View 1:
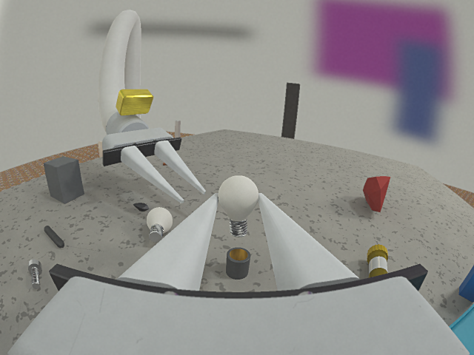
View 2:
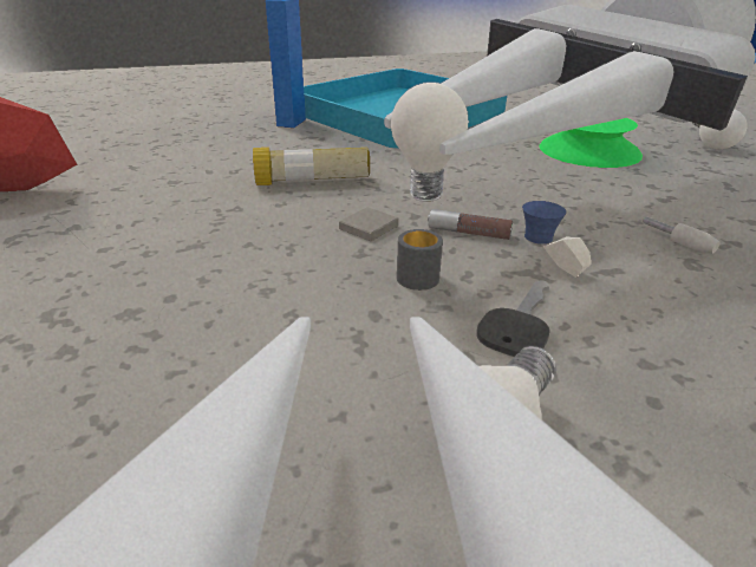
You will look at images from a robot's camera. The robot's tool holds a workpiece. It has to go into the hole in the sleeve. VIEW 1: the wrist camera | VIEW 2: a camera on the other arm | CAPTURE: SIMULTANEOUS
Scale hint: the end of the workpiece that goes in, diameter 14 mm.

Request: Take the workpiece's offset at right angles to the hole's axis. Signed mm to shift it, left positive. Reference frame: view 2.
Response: 1 mm

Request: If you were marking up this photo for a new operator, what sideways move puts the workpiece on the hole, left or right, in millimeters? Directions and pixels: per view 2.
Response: Left, 1 mm

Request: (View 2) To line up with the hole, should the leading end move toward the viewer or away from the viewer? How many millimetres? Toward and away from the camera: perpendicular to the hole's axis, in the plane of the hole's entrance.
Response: 1 mm away

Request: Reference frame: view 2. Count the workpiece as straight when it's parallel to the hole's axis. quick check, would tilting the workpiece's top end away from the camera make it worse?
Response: no

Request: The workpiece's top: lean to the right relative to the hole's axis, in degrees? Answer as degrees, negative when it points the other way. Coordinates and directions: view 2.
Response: -1

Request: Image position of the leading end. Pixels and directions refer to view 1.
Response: (238, 233)

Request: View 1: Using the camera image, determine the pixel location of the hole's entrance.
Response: (238, 254)

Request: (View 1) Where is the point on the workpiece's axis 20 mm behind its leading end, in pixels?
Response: (238, 210)

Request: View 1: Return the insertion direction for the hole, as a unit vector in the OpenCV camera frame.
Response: [-0.07, 0.93, 0.35]

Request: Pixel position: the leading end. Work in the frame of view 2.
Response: (426, 194)

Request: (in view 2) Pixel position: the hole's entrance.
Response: (420, 238)

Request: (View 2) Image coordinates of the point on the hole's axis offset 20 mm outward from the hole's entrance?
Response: (423, 197)

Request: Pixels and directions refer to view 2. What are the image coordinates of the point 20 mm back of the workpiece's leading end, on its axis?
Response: (428, 150)

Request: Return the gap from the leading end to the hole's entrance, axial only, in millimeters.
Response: 22

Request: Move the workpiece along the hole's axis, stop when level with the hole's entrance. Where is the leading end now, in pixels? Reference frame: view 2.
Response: (423, 240)

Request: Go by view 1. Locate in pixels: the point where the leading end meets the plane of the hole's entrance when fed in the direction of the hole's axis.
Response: (236, 254)

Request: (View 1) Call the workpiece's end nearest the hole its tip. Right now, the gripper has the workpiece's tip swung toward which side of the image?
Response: Right

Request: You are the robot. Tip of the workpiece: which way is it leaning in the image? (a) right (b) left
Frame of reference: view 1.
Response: a
